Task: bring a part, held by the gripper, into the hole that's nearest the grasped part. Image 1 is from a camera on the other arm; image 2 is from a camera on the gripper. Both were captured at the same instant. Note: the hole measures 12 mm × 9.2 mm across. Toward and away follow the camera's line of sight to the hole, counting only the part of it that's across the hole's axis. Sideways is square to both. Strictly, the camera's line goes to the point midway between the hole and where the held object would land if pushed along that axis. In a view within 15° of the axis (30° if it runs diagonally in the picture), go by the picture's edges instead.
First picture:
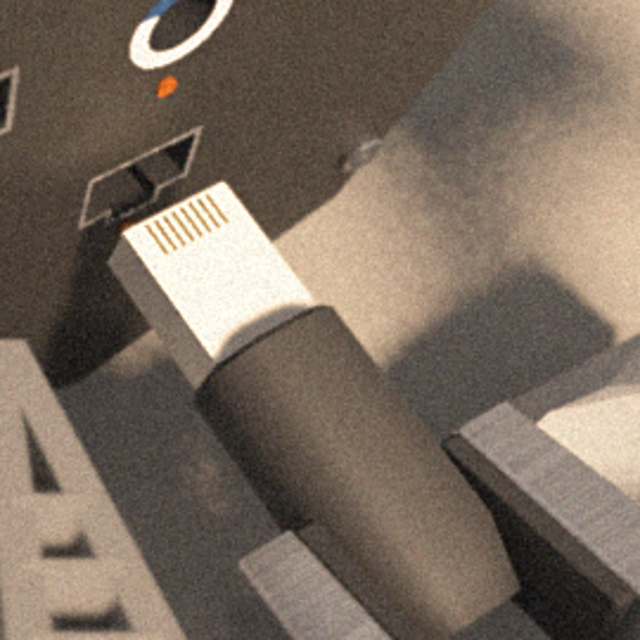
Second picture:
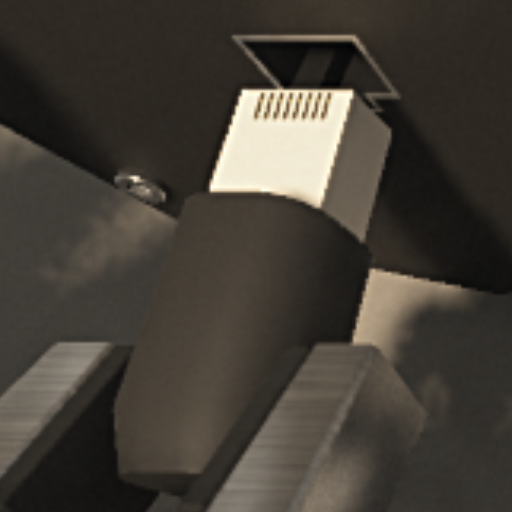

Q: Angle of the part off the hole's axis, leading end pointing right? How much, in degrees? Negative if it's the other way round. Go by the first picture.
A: 3.6

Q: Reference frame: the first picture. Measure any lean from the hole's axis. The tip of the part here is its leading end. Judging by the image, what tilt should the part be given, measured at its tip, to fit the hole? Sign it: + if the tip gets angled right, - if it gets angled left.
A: -3.6°

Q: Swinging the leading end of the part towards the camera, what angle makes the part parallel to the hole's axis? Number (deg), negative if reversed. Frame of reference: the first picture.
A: -6.8

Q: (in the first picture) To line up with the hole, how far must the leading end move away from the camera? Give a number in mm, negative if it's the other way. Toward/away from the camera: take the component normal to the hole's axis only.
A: -1.9

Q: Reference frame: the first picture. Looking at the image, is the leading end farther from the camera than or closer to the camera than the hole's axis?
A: farther
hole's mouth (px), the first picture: [139, 177]
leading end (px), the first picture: [163, 221]
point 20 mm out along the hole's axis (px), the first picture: [273, 337]
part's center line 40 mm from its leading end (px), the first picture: [435, 595]
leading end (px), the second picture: [320, 110]
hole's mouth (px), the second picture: [318, 66]
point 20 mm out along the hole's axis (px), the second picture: [249, 208]
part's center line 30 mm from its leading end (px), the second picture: [245, 362]
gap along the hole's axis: 4.2 mm
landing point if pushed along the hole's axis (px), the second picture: [333, 82]
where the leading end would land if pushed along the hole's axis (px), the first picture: [137, 189]

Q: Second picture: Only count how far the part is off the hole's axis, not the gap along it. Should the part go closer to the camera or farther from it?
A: Closer

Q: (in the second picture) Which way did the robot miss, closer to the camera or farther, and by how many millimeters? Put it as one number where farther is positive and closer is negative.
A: +1.3 mm
